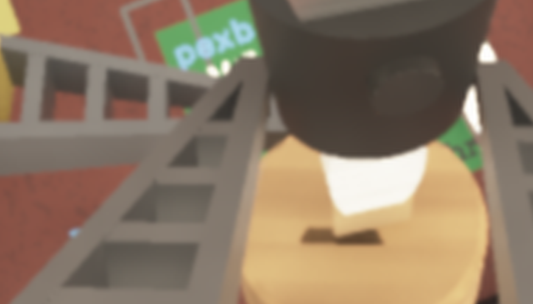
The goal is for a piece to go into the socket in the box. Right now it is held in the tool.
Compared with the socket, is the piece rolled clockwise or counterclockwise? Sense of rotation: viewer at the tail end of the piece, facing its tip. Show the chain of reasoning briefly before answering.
Across its tip, its midline runs from (335, 229) to (405, 213)
Matched to the socket, that would run from (334, 220) to (407, 222)
So it's rolled about 16° counterclockwise
Answer: Counterclockwise

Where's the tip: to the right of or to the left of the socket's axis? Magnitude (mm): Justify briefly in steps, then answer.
Tip at (370, 221), socket at (342, 236)
Gap along the axis ≈ 0.2 mm
Pushed straight in, it lands at (370, 221)
Its miss has a component of 28.8 px right
Scale that way ≈ 5.91 px/mm
Offset = 28.8 / 5.91 = 4.9 mm
Answer: Right, 4.9 mm

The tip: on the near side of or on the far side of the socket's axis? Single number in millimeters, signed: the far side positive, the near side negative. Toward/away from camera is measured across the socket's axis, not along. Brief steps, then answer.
Tip at (370, 221), socket at (342, 236)
Gap along the axis ≈ 0.2 mm
Pushed straight in, it lands at (370, 221)
Its miss has a component of 14.2 px to the far side
Scale that way ≈ 5.22 px/mm
Offset = 14.2 / 5.22 = 2.7 mm
Answer: 2.7

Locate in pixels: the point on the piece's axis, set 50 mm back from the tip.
(374, 34)

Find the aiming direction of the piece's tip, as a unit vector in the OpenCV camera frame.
[0.00, 0.62, 0.78]

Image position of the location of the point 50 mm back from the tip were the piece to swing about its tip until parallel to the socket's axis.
(374, 34)
